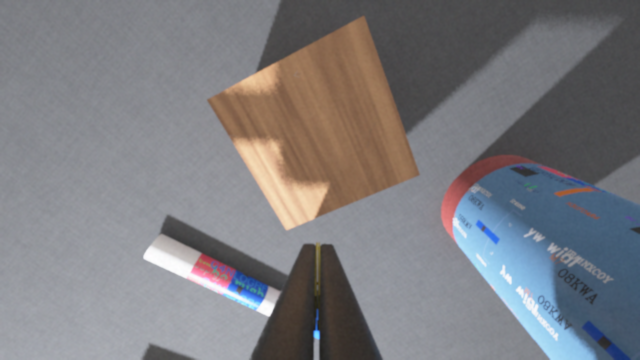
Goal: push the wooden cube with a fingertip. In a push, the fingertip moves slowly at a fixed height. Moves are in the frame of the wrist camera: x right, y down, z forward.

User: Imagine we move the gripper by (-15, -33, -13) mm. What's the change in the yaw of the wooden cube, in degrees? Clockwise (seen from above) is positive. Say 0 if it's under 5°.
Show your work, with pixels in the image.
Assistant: The push goes from (317, 258) to (280, 186).
In the image, it goes mostly up.
The center of mass is at (319, 125). Projected to the push's height, it's at (319, 132).
The push's line passes left of the center of mass.
Pushing up, left of the center of mass, turns it clockwise.
Answer: 29

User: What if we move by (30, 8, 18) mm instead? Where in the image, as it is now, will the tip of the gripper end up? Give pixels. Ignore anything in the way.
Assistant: (375, 263)

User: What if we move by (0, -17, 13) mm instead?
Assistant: (318, 216)
